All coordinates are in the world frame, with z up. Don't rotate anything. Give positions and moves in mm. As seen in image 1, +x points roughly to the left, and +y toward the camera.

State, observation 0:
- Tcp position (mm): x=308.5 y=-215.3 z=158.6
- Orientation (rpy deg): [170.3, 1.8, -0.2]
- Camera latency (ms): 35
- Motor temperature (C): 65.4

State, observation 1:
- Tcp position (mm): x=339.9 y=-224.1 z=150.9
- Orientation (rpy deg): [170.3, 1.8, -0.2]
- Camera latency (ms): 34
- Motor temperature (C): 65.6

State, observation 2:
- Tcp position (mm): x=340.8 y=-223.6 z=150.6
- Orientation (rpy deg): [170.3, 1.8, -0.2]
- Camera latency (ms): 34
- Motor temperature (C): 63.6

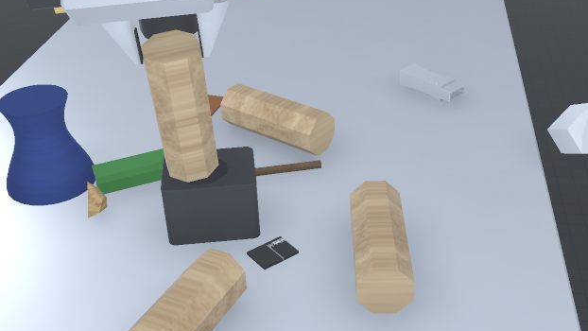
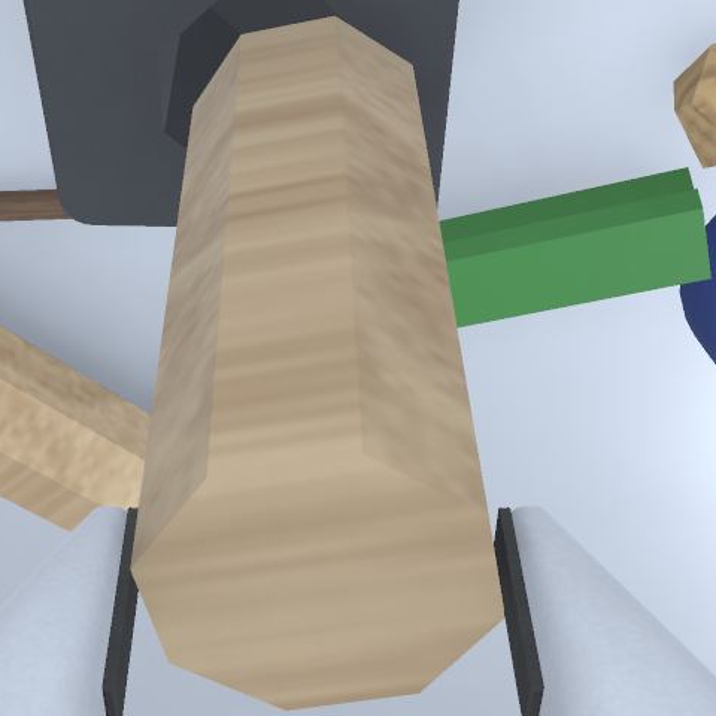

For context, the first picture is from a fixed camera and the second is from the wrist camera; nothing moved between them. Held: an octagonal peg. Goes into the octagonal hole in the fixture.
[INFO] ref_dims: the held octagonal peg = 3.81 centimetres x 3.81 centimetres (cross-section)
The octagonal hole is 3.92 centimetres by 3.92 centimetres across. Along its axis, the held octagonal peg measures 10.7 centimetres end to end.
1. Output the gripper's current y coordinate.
-223.6 mm

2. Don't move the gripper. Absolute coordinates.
x=340.8 y=-223.6 z=150.6
